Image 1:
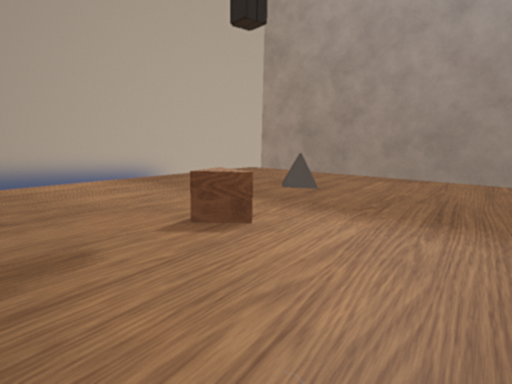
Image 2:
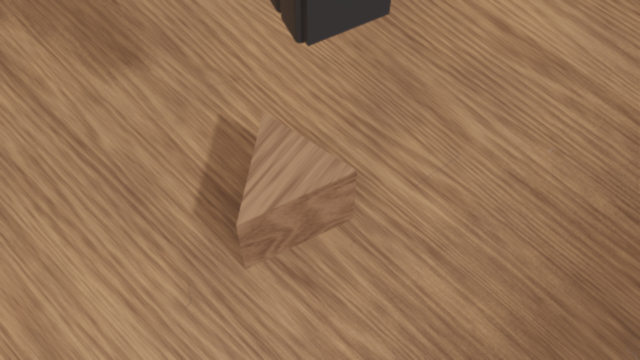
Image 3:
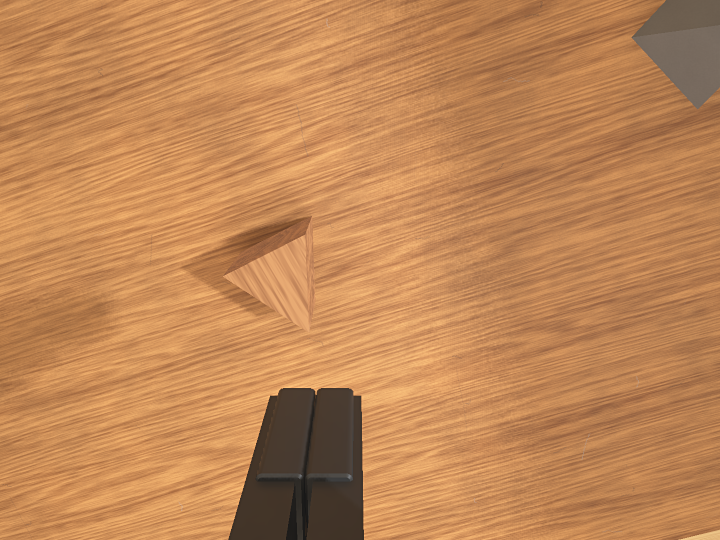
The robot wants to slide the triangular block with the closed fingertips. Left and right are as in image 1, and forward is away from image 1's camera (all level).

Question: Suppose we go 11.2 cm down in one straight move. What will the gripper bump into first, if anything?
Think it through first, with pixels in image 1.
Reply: Path of the gripper's tip: (248, 25) to (246, 162)
Height above the table: 15.9 cm to 4.7 cm
Nothing is in the way.
Answer: Nothing
